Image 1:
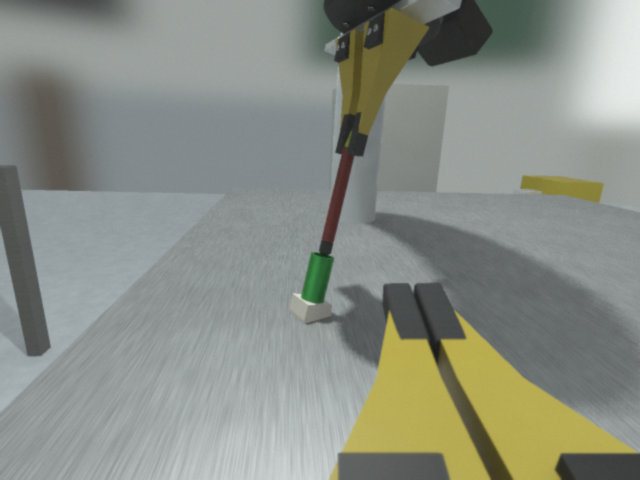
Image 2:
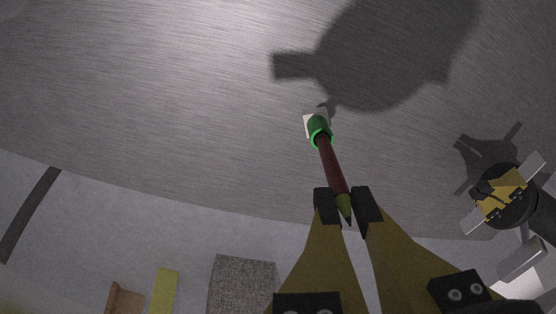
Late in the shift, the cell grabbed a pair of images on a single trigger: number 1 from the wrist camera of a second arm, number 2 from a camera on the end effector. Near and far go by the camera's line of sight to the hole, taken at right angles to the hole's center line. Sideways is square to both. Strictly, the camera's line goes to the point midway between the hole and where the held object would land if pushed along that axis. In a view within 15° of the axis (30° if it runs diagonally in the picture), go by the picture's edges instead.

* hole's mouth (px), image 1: (322, 255)
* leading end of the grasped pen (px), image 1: (324, 253)
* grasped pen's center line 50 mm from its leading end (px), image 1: (340, 188)
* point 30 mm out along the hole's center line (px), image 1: (331, 216)
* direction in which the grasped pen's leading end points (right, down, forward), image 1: [-0.23, 0.96, 0.14]
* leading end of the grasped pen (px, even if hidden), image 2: (321, 138)
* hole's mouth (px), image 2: (322, 139)
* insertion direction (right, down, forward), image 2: [0.02, -0.44, 0.90]
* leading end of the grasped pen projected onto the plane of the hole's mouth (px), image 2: (321, 137)
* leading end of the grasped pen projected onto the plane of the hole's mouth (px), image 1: (324, 255)
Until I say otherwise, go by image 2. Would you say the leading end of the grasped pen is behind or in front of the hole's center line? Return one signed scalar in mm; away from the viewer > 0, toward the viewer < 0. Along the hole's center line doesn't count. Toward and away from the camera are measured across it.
-1.6
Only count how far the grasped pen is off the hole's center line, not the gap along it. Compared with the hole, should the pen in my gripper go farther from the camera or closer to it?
It should go farther from the camera.
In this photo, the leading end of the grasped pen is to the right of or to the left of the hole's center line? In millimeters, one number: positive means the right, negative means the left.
-0.1
